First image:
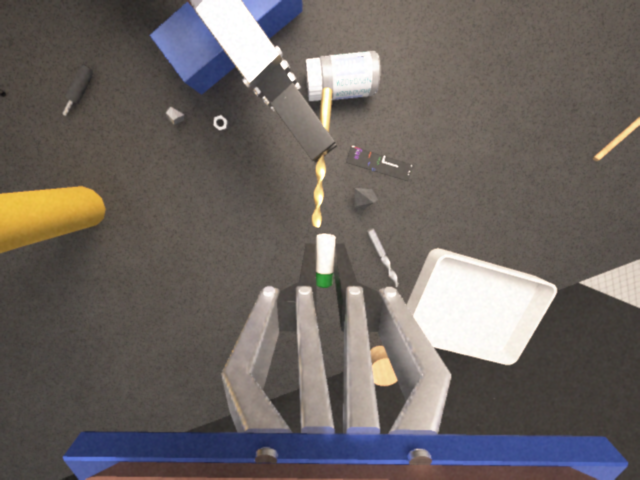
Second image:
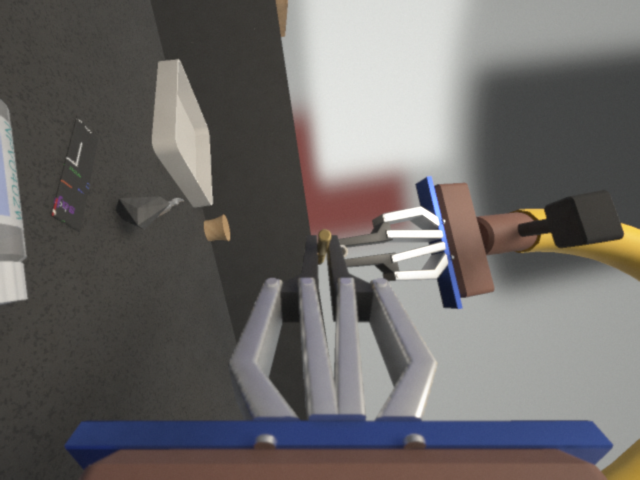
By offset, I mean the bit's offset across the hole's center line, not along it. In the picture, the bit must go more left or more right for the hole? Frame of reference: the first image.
More right

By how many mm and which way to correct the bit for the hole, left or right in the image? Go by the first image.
6.4 mm right

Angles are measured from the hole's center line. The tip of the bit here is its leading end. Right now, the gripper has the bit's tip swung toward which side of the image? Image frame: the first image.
Left

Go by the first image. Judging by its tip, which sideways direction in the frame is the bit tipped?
Left

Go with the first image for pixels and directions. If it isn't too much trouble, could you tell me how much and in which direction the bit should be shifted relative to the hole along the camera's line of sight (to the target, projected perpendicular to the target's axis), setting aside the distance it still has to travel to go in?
18.1 mm toward the camera

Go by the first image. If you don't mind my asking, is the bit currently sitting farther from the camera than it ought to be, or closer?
farther
